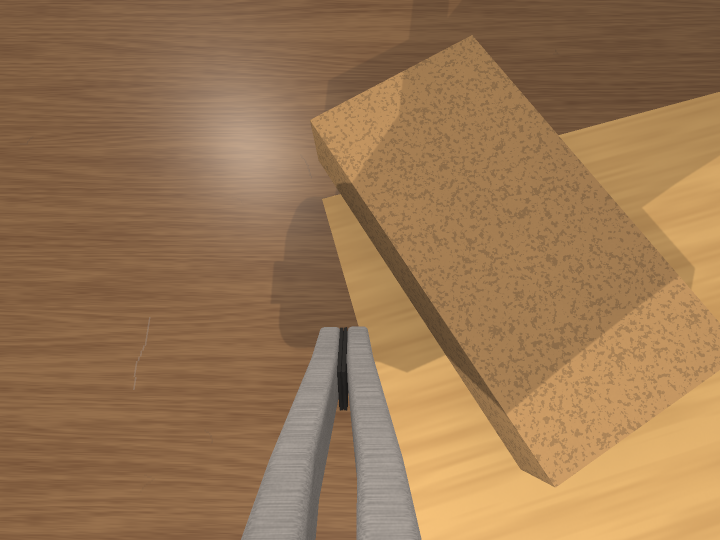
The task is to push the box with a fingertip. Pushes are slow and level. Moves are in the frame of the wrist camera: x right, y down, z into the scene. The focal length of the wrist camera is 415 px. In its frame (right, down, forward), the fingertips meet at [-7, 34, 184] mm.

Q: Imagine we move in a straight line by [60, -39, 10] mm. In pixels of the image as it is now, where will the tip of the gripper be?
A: [472, 258]

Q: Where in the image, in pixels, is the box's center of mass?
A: [494, 239]

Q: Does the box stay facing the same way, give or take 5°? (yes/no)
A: yes
